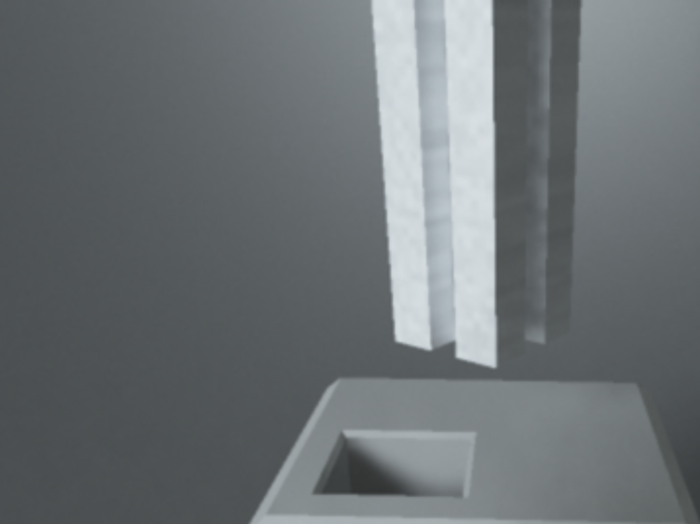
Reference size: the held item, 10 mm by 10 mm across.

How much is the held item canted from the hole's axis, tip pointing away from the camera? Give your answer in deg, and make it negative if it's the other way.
1
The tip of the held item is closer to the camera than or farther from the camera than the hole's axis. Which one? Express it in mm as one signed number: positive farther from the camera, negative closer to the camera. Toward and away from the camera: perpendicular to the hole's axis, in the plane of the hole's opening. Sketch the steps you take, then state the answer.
Tip at (483, 335), hole at (400, 460)
Gap along the axis ≈ 9.3 mm
Pushed straight in, it lands at (483, 440)
Its miss has a component of 18.8 px farther from the camera
Scale that way ≈ 5.16 px/mm
Offset = 18.8 / 5.16 = 3.6 mm
So: 3.6
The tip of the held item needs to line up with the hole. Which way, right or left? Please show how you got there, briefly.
Tip at (483, 335), hole at (400, 460)
Gap along the axis ≈ 9.3 mm
Pushed straight in, it lands at (483, 440)
Its miss has a component of 84.1 px right
Scale that way ≈ 11.99 px/mm
Offset = 84.1 / 11.99 = 7.0 mm
So: left
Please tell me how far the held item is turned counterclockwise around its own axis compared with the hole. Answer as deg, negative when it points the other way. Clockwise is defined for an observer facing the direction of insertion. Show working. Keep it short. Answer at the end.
Across its tip, its midline runs from (437, 324) to (534, 348)
Matched to the hole, that would run from (422, 335) to (546, 335)
So it's rolled about 36° clockwise
So: -36
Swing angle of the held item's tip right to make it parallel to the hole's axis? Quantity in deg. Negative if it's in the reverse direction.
-1
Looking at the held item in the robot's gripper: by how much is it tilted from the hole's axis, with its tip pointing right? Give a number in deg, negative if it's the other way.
1
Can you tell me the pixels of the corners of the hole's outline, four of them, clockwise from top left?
(346, 432), (470, 434), (462, 494), (319, 491)
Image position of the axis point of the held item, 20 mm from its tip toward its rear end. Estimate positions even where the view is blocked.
(479, 59)
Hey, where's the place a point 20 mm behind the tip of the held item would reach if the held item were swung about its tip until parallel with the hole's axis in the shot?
(484, 59)
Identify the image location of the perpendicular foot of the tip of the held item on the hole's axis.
(394, 351)
